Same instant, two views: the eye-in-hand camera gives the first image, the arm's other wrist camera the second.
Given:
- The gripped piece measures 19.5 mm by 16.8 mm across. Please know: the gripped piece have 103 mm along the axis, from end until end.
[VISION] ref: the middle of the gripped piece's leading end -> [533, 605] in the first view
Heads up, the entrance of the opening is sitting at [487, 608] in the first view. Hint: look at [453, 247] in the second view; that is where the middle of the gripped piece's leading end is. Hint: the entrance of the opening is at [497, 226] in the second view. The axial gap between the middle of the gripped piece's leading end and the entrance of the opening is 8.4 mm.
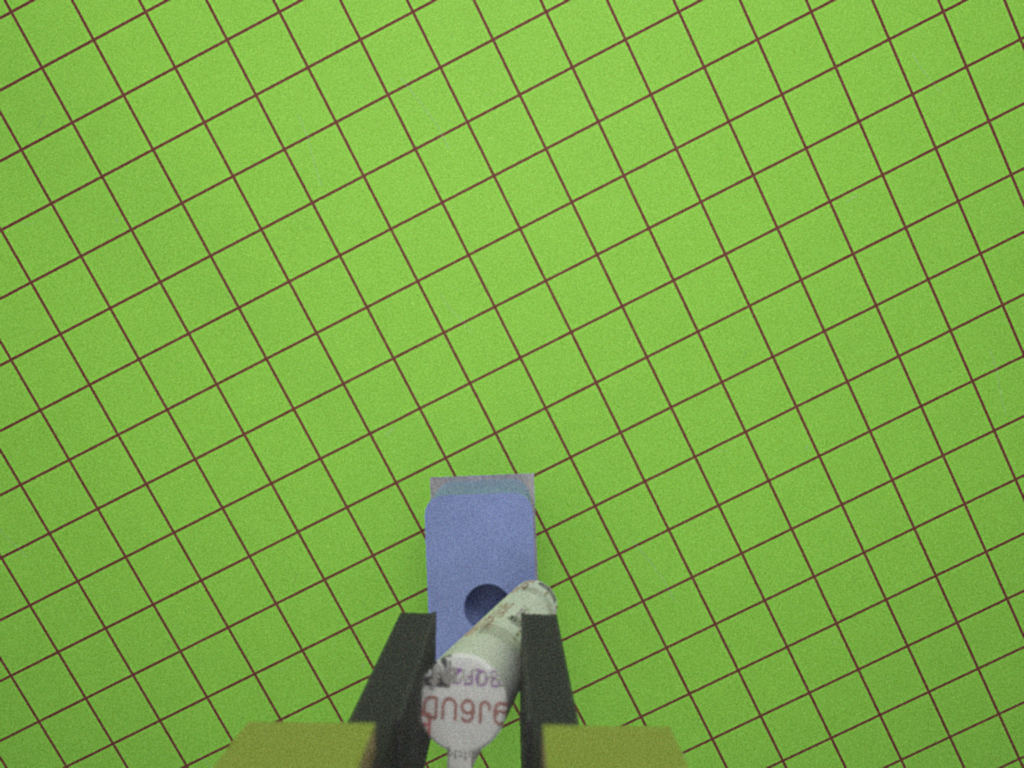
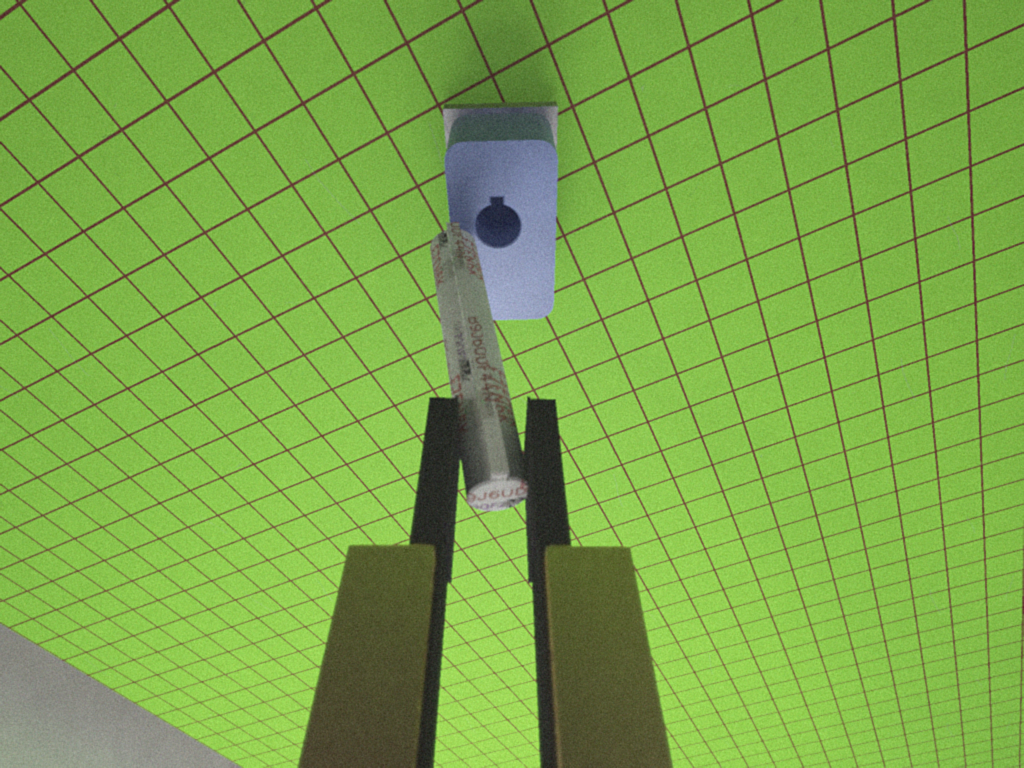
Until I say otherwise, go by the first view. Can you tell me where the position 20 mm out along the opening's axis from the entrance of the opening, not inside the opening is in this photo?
[485, 631]
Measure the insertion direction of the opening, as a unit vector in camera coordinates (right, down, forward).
[0.00, 0.00, 1.00]
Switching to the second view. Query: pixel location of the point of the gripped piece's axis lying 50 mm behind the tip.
[471, 346]
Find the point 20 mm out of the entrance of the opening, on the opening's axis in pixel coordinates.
[497, 251]
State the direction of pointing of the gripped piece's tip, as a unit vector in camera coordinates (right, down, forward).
[-0.18, -0.76, 0.62]
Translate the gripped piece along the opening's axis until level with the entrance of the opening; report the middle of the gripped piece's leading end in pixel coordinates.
[454, 236]
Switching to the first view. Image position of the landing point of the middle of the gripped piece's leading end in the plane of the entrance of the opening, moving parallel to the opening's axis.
[532, 596]
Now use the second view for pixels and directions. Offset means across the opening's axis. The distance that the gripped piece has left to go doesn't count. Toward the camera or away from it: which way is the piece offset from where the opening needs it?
Away
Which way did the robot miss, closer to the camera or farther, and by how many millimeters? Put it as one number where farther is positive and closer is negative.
+6 mm
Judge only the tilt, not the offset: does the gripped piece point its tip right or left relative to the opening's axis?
Left
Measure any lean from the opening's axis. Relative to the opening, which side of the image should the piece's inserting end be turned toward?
Right
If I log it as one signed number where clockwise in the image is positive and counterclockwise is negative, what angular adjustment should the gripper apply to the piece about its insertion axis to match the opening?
-3°
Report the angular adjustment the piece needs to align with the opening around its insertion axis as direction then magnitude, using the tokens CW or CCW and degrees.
CCW 3
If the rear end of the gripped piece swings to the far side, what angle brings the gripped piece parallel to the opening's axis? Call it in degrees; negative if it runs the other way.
-10
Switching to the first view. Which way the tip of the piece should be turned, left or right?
It should be turned to the left.
